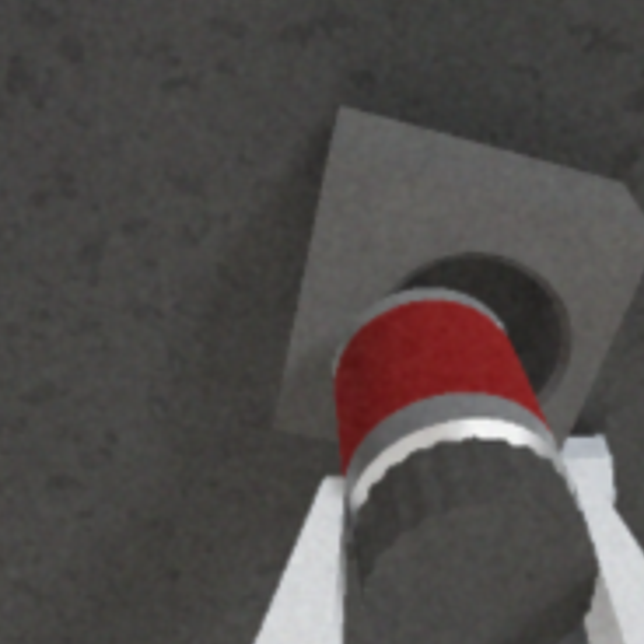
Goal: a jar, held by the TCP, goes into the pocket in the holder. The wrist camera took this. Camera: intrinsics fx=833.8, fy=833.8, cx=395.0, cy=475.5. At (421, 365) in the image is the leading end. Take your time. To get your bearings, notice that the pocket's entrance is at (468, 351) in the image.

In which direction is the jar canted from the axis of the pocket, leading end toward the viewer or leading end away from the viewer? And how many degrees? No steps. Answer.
toward, 2°

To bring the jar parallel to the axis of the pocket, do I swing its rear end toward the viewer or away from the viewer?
toward
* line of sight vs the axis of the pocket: 28°
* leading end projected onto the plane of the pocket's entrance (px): (420, 342)

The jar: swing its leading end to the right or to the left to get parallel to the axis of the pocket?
right

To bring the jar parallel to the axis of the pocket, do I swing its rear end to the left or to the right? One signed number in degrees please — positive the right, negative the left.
-6
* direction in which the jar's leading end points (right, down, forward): [-0.11, -0.60, 0.79]

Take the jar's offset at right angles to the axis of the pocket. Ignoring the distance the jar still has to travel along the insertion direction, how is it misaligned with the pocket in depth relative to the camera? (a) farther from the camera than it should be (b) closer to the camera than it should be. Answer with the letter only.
b

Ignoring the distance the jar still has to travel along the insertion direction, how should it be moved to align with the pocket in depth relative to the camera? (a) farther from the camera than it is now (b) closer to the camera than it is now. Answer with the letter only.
a
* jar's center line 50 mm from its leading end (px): (479, 583)
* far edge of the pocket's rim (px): (475, 429)
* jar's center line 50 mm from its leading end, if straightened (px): (432, 580)
